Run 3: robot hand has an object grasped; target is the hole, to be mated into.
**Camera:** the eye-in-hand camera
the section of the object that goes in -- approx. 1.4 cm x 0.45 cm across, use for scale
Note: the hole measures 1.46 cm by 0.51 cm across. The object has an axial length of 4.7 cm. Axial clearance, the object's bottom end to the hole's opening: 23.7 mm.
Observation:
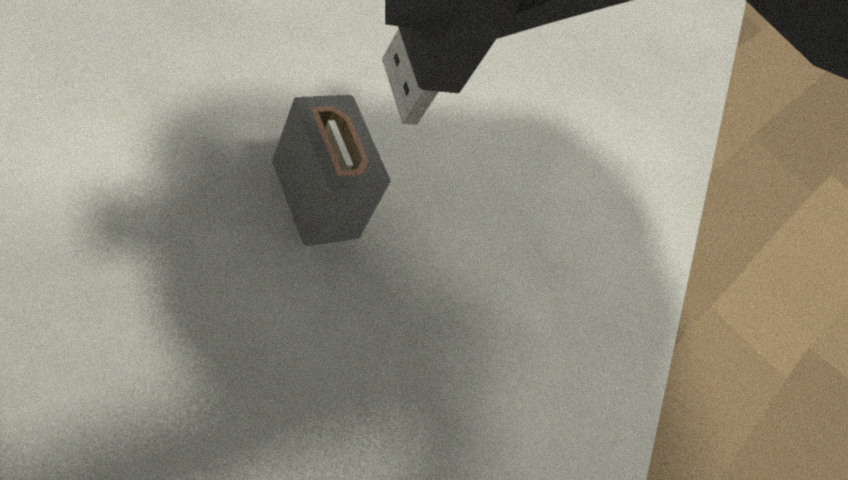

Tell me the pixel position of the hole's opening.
x=341, y=139
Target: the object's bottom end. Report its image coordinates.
x=403, y=92
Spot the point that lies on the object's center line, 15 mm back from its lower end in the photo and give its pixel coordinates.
x=442, y=28
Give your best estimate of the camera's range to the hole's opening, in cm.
16.1 cm
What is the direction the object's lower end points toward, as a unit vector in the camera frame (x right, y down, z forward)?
[-0.42, 0.53, 0.74]
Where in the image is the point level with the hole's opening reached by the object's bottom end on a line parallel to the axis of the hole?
x=360, y=178
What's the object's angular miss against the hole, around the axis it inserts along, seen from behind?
7 degrees clockwise
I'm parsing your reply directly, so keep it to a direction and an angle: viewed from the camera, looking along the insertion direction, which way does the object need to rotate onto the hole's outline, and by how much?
counterclockwise 7°
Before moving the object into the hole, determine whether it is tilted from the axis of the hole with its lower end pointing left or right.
left
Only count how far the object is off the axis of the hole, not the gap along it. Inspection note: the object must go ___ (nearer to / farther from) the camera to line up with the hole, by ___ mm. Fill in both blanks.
Farther from, 7 mm
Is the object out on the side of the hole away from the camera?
No
